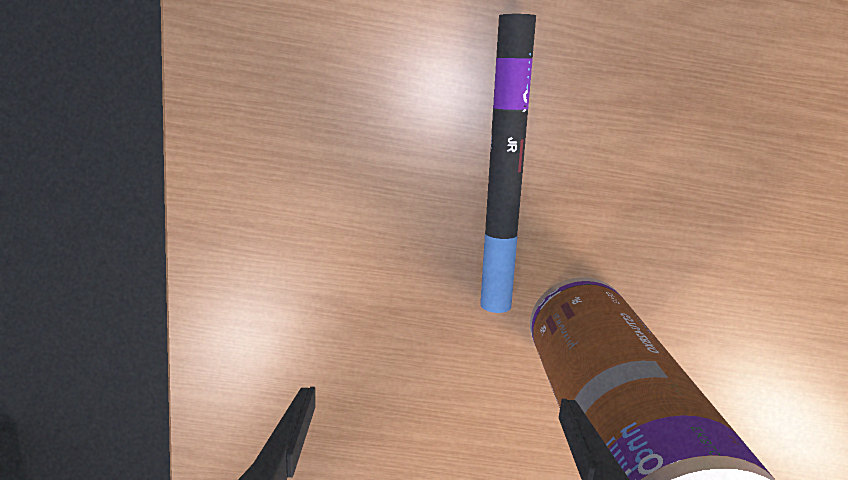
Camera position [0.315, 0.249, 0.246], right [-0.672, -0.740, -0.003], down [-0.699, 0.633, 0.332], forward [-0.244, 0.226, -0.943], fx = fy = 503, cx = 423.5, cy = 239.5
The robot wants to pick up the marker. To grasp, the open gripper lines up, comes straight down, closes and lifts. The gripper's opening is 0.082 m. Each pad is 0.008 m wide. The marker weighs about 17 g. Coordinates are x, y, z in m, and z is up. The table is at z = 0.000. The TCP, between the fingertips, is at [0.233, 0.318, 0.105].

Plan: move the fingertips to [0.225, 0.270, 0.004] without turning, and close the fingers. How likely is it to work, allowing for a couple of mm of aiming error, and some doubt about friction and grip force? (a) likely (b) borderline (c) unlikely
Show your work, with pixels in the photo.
Open fingertips: [434, 227] and [594, 235]
Their height above the table: 0.004 m
Way in: clear.
The fingers overlap it by 0.013 m from their tips.
Width at the pads: 0.016 m
Once gripped, the pads press on it head-on.
Weight: about 17 g
Center of mass: [505, 175], 0.030 m horizontally from the middle of where it's gripped
The pads can hold that.
Answer: a

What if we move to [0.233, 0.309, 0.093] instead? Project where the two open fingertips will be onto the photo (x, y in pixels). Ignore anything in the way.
[341, 359] and [572, 370]

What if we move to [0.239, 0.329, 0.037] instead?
[320, 309] and [495, 317]

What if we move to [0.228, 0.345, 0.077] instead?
[291, 396] and [495, 406]

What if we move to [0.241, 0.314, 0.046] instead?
[336, 295] and [521, 304]

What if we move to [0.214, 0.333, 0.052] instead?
[347, 367] and [529, 375]

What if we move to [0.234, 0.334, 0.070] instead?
[303, 361] and [503, 371]

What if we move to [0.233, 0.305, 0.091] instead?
[349, 349] and [578, 360]
